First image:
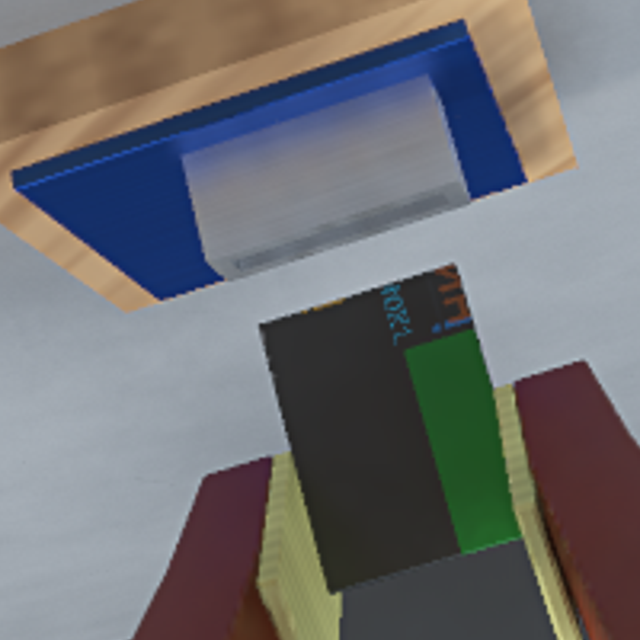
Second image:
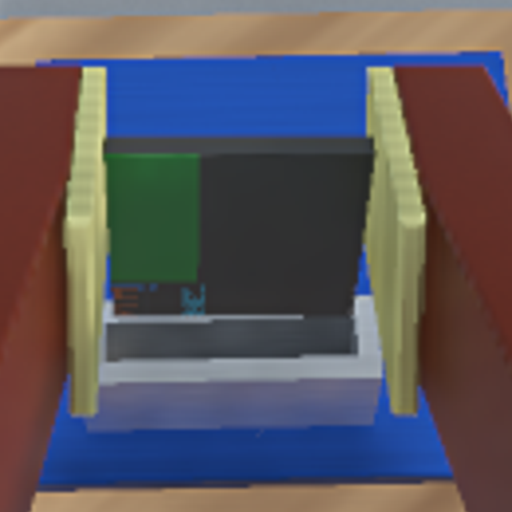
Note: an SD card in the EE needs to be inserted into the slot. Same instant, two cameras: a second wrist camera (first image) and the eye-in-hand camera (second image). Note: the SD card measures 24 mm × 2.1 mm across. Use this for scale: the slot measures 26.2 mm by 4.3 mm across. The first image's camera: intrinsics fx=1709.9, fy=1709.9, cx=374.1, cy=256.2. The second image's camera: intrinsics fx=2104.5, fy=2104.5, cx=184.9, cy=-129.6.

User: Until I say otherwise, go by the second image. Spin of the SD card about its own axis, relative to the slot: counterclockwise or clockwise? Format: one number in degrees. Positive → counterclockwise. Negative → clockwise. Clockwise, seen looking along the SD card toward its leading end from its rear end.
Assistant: -1

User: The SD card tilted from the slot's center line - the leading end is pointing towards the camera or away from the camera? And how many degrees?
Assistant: Towards, 3 degrees

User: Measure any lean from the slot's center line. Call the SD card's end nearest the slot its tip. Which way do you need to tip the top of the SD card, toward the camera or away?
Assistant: toward
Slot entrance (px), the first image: [340, 232]
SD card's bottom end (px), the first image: [357, 295]
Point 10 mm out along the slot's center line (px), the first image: [361, 311]
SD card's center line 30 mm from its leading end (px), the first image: [427, 547]
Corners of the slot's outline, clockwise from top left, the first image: [230, 261], [443, 192], [449, 204], [241, 271]
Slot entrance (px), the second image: [231, 339]
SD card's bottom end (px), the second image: [232, 308]
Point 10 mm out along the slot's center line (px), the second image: [233, 300]
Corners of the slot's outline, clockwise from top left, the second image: [104, 322], [356, 316], [358, 356], [104, 361]
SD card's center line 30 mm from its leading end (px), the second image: [238, 155]
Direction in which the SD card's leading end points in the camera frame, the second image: [0.00, 0.62, 0.79]
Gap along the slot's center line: 8 mm
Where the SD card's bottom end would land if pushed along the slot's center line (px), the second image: [231, 339]
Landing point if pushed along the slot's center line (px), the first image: [340, 232]

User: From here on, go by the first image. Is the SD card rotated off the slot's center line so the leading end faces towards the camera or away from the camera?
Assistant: Towards
